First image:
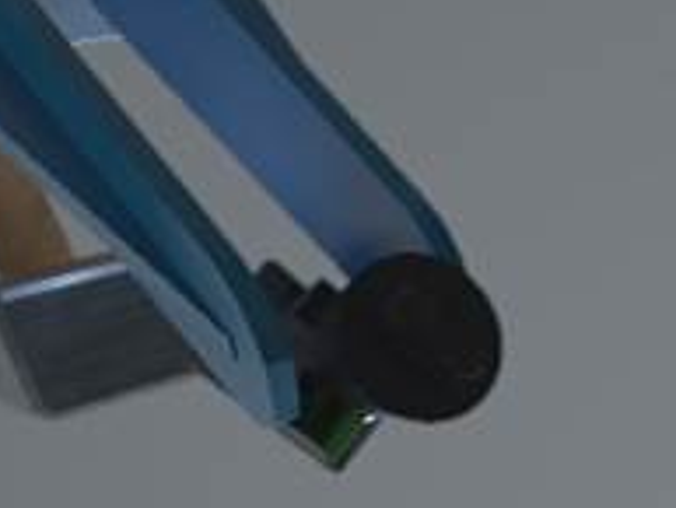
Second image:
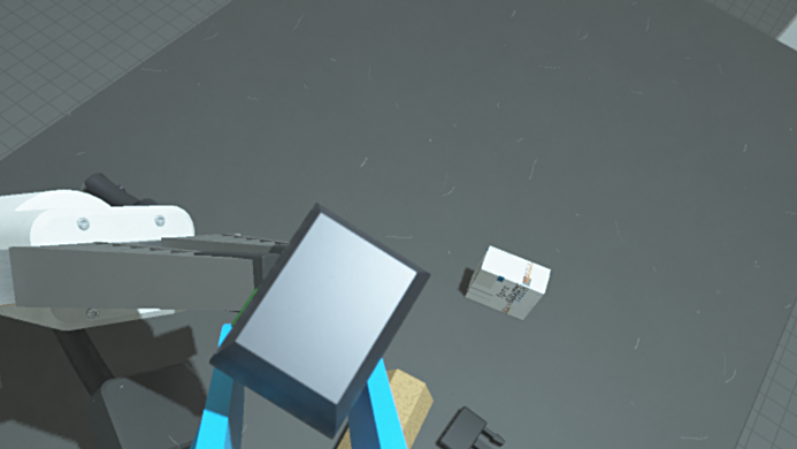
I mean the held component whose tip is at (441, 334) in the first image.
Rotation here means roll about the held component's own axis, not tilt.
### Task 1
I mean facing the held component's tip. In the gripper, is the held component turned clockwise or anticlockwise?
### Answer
Anticlockwise

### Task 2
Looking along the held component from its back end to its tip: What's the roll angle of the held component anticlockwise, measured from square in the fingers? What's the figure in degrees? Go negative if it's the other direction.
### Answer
-32

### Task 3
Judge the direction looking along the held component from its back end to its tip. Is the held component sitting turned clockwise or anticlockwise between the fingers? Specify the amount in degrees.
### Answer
32 degrees clockwise
